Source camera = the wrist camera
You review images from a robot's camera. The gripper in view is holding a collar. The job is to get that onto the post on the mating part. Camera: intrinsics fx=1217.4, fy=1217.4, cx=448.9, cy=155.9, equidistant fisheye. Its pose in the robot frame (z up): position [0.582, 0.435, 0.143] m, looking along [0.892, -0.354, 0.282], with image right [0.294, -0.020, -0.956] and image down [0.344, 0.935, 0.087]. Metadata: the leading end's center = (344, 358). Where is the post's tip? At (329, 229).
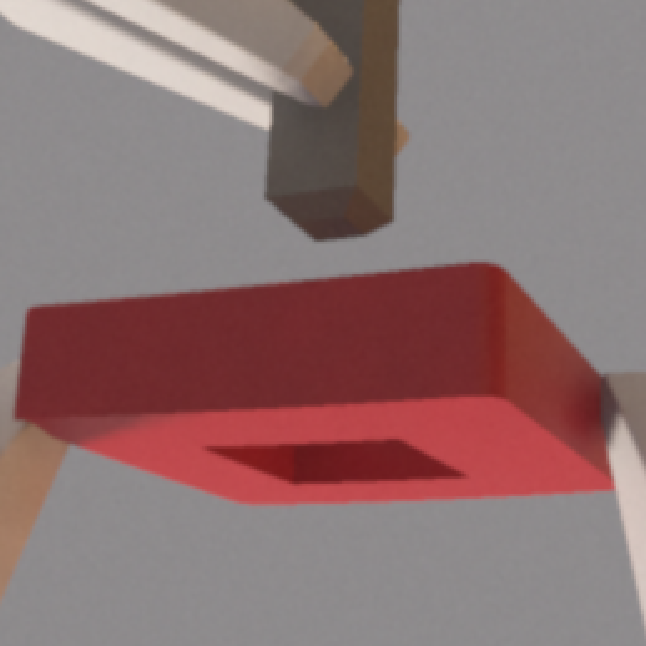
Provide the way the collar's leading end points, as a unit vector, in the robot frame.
[0.07, -1.00, 0.03]
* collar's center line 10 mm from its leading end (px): (340, 461)
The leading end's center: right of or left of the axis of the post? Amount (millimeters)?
right, 1.9 mm
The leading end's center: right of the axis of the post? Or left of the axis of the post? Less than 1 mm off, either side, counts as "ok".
right
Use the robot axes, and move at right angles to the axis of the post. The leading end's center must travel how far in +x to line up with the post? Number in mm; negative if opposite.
-7.3
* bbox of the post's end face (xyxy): [292, 216, 365, 242]
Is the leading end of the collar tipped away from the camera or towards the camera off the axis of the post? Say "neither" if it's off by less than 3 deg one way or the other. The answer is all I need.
neither
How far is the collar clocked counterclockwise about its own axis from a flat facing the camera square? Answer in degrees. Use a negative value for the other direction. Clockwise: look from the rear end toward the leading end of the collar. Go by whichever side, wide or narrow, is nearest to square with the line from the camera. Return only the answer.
25
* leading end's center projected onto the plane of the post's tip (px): (348, 257)
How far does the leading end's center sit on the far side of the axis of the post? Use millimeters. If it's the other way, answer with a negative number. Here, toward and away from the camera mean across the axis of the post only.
7.2
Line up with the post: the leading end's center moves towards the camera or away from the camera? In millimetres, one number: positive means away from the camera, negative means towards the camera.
-7.2
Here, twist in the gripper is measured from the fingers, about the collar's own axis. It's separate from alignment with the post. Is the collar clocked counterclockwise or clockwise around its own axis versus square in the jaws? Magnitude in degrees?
counterclockwise, 20 deg
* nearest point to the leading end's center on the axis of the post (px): (324, 336)
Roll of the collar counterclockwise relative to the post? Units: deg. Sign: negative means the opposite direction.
0
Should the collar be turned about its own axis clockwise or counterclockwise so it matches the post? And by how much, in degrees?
0 deg
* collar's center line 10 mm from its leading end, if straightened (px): (341, 461)
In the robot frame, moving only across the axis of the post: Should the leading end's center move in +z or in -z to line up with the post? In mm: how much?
-z, 1.0 mm
